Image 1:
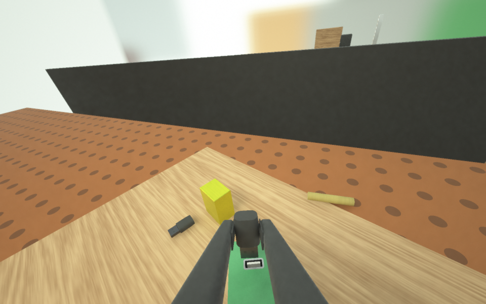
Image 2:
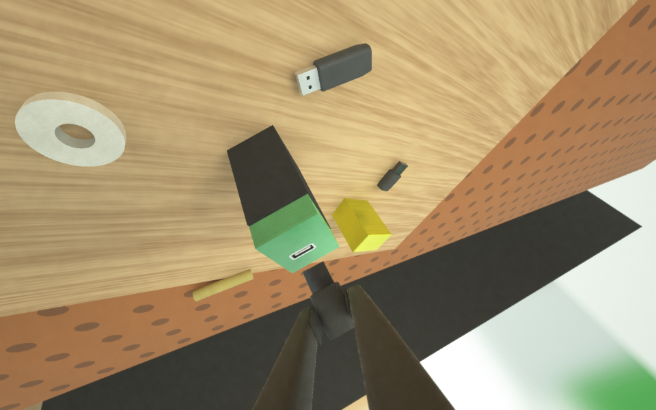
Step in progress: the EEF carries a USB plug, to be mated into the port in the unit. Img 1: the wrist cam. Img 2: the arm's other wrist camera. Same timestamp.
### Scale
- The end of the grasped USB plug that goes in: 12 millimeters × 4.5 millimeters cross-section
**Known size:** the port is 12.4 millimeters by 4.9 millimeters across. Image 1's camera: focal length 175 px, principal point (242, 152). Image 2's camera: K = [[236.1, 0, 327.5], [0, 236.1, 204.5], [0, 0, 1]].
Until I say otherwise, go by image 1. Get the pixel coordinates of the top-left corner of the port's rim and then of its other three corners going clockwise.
(244, 260), (261, 259), (262, 266), (245, 268)
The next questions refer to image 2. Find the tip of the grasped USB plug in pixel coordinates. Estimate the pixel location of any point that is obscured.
(313, 266)
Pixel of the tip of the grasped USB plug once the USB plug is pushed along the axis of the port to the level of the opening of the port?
(306, 250)
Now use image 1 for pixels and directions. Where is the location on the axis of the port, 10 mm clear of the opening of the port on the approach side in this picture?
(252, 256)
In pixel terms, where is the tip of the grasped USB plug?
(249, 255)
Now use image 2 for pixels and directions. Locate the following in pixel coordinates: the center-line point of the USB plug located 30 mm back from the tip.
(341, 324)
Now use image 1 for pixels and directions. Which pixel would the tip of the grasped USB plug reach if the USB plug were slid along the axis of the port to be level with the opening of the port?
(250, 262)
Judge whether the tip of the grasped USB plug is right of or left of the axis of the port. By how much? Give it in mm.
Left, 2 mm
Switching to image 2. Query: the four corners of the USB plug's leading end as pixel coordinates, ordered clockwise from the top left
(302, 272), (323, 260), (324, 261), (304, 272)
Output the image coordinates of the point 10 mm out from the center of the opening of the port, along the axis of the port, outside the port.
(309, 267)
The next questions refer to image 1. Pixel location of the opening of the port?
(253, 263)
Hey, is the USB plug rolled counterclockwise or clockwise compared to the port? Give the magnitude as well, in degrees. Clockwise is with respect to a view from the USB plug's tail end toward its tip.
Clockwise, 1.9°
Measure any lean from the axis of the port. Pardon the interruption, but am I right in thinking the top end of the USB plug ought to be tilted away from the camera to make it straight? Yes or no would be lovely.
No
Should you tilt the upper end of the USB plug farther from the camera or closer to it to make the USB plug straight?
closer
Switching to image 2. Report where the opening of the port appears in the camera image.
(302, 251)
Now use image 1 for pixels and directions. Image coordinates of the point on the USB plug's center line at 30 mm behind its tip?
(246, 219)
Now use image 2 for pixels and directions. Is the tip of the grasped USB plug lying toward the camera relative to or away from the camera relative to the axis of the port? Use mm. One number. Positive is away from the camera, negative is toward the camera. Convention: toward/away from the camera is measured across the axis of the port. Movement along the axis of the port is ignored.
0
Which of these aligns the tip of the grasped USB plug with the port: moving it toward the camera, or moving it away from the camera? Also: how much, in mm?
0 mm
